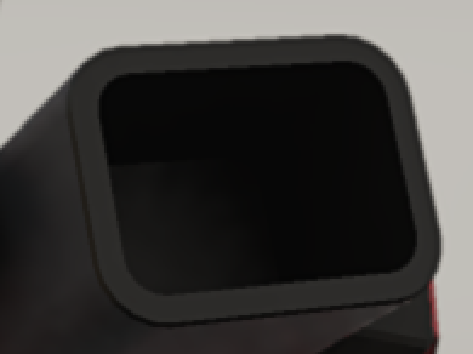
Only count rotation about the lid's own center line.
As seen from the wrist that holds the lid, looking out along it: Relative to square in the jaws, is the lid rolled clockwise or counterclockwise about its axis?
Clockwise
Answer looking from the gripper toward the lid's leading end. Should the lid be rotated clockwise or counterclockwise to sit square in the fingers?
Counterclockwise
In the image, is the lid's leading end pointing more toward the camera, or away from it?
Toward
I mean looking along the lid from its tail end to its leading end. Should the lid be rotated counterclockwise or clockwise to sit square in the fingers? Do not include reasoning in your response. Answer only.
Counterclockwise
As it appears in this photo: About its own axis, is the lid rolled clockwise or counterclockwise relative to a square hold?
Counterclockwise
